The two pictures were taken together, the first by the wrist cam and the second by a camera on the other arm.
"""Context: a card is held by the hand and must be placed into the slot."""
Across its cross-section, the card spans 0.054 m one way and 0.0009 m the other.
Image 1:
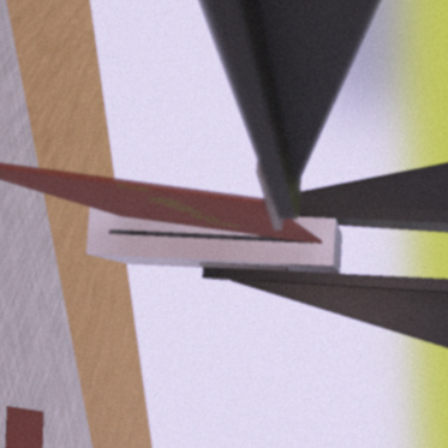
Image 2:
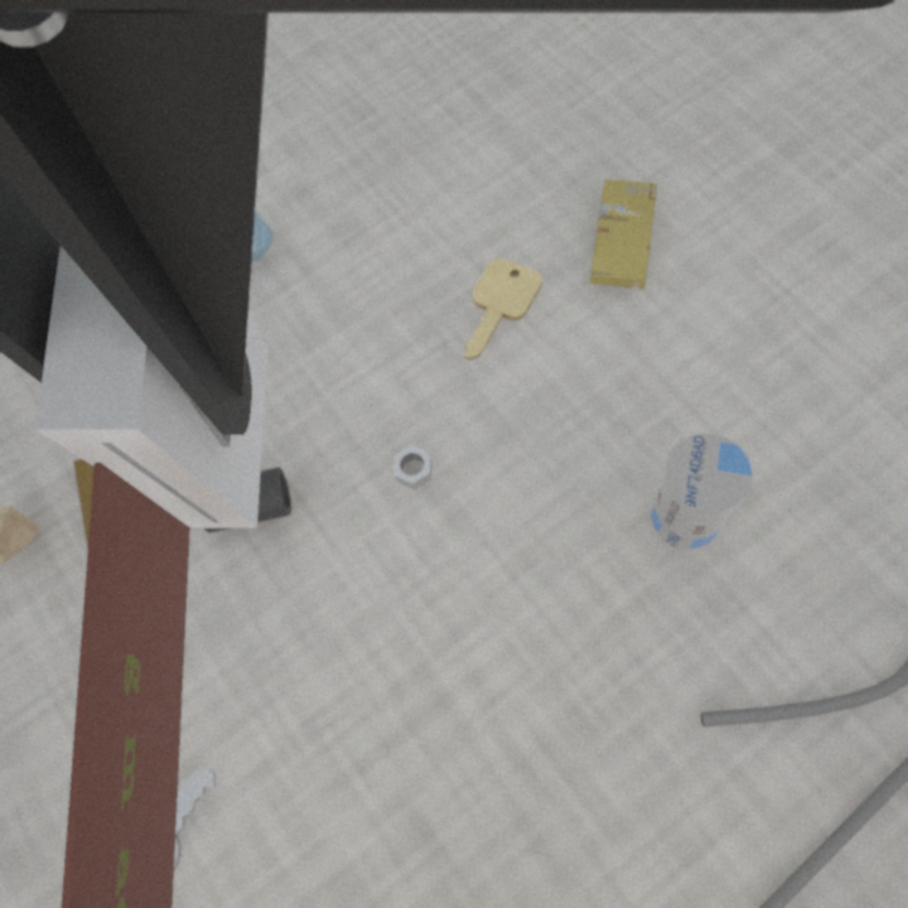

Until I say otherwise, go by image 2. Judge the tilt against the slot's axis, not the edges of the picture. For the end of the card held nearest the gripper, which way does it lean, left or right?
right

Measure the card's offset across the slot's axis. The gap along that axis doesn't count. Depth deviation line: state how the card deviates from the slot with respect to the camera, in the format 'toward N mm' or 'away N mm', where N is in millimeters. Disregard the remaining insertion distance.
toward 2 mm

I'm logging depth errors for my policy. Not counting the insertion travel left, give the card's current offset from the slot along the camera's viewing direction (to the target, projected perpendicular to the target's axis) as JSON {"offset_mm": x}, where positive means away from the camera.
{"offset_mm": -2}

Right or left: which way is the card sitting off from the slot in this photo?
left

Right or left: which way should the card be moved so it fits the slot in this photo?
right
